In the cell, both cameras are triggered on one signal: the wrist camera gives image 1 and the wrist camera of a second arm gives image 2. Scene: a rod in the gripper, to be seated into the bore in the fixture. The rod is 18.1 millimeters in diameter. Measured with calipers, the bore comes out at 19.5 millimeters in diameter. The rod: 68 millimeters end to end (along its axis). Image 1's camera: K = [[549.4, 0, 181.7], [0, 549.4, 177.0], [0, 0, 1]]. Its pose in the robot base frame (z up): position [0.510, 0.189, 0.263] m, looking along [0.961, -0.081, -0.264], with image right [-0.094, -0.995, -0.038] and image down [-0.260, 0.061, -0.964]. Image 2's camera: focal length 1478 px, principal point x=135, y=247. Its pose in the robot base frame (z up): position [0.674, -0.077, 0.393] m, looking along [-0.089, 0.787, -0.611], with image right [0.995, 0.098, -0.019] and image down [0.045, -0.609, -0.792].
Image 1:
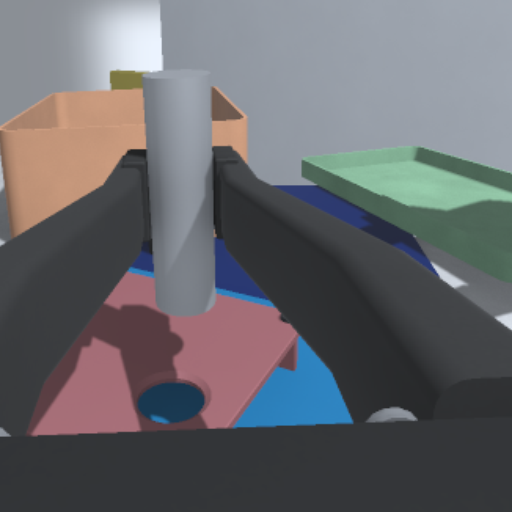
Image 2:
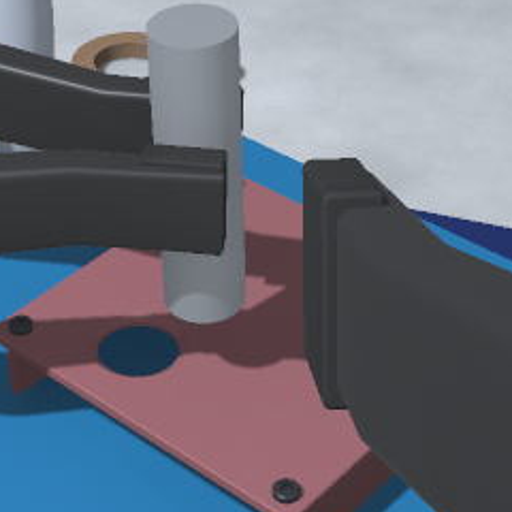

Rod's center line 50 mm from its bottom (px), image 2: x=195, y=104
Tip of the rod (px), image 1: x=185, y=300
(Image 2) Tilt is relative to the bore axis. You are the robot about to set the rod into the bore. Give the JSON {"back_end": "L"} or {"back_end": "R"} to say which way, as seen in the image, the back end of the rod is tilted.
{"back_end": "L"}
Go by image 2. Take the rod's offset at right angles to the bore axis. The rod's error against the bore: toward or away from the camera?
Toward
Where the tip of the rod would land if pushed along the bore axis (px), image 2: x=204, y=366
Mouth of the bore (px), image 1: x=170, y=395
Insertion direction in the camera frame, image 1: [0.04, 0.96, 0.26]
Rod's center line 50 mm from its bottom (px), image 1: x=179, y=139
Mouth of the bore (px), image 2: x=138, y=344
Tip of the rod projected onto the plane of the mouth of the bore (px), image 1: x=188, y=360
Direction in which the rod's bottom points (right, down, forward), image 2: [0.07, 0.80, 0.60]
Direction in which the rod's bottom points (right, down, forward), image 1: [0.04, 0.95, 0.31]
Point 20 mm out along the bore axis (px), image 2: x=136, y=278
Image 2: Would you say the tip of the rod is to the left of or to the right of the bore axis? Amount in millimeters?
Right, 15.3 mm
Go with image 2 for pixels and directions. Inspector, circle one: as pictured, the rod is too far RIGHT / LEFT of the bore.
Right
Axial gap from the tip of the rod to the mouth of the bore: 20.9 mm
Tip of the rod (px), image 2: x=204, y=296
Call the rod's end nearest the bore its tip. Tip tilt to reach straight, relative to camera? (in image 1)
3° toward the camera.
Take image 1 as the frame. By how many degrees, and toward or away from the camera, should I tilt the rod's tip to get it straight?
3 degrees, toward the camera.
